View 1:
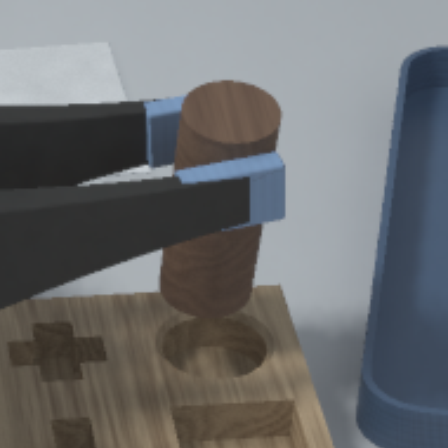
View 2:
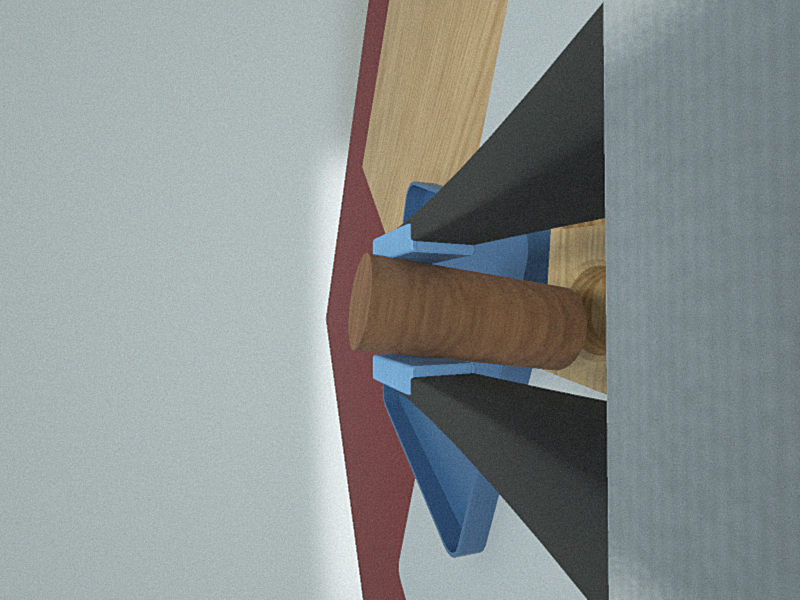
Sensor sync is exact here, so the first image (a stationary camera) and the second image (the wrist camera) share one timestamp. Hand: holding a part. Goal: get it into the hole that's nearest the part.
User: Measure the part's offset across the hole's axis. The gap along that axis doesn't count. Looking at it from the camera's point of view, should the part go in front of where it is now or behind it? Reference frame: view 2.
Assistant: behind
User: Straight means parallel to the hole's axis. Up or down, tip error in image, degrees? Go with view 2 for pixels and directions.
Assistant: Down 7.3°
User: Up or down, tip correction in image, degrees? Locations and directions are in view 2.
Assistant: Up 7.3°
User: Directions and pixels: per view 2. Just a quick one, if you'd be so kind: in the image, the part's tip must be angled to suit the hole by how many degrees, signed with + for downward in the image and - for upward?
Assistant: -7.3°
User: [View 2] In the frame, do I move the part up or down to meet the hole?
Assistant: up
